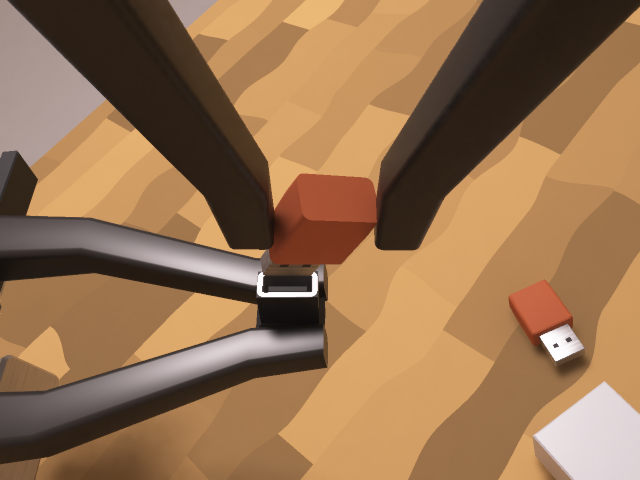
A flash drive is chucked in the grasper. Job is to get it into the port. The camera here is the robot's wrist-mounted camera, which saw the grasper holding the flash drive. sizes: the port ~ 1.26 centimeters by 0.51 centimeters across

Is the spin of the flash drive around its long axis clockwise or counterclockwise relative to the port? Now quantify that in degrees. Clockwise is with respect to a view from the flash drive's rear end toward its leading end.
12 deg counterclockwise
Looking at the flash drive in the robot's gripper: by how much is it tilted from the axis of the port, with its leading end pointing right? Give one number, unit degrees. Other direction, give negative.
-22
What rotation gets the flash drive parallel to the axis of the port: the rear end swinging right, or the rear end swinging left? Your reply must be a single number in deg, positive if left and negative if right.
22
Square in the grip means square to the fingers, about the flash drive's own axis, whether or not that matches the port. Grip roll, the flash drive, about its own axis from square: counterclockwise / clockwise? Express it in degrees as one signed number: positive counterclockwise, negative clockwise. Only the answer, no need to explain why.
10
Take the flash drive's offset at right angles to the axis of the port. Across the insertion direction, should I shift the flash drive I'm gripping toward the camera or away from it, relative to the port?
I should shift it away from the camera.
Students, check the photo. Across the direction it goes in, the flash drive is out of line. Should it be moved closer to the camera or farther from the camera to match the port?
Farther
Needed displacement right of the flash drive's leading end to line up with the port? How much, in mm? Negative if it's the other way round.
-0.1
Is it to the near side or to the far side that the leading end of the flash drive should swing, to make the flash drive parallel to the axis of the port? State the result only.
Near side
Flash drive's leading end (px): (286, 266)
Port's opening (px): (287, 284)
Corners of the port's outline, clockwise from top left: (262, 275), (312, 275), (312, 292), (261, 292)
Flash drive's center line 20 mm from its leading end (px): (317, 226)
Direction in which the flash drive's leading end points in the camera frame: [-0.36, 0.45, 0.82]
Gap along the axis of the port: 14.2 mm
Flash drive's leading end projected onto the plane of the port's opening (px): (289, 298)
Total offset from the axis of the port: 4.3 mm
